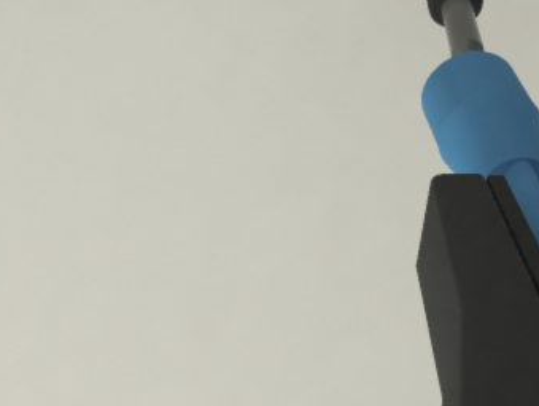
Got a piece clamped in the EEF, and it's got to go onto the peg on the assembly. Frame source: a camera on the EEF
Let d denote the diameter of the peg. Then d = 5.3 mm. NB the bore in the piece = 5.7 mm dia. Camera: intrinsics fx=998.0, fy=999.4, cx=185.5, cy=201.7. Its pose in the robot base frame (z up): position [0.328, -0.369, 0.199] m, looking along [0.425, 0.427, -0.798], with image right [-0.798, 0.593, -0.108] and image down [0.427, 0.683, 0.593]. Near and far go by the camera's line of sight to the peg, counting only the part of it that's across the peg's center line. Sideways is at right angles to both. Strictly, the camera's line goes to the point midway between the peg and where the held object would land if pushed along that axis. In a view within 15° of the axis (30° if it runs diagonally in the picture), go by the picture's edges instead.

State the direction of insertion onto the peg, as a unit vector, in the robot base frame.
[0.00, 0.00, -1.00]
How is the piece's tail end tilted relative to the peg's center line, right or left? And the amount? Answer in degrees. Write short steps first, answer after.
Leading end at [468, 92]
30 mm back along its center line: [527, 209]
If it were straight, that would be at [495, 210]
The difference has a component of 31.3 px right
At about 8.16 px/mm, that's 31.3 / 8.16 = 3.8 mm
Its tail end leans asin(3.8 / 30) = 7° that way, so its leading end points left
Answer: Right, 7 degrees
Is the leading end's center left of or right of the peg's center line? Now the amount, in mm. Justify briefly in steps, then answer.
Leading end at [468, 92], peg at [468, 57]
Gap along the axis ≈ 12.0 mm
Pushed straight on, it lands at [459, 55]
Its miss has a component of 8.3 px left
Scale that way ≈ 6.45 px/mm
Offset = 8.3 / 6.45 = 1.3 mm
Answer: Left, 1.3 mm
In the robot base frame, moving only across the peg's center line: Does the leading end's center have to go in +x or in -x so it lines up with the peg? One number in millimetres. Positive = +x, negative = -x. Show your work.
Move right ≈ 1.3 mm, along [-0.96, 0.27, 0.00]
Move away from the camera ≈ 0.8 mm, along [0.27, 0.96, 0.00]
x: 1.3 × -0.96 + 0.8 × 0.27 = -1.0 mm
Answer: -1.0
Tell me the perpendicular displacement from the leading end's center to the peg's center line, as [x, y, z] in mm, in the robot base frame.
[-1.0, 1.1, 0.0]
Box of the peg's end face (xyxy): [459, 49, 478, 65]
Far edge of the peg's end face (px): [470, 64]
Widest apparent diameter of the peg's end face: 19 px
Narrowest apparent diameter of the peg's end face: 16 px
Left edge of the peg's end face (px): [459, 59]
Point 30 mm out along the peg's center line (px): [494, 160]
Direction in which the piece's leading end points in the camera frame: [-0.02, -0.59, 0.81]
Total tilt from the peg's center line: 8 degrees
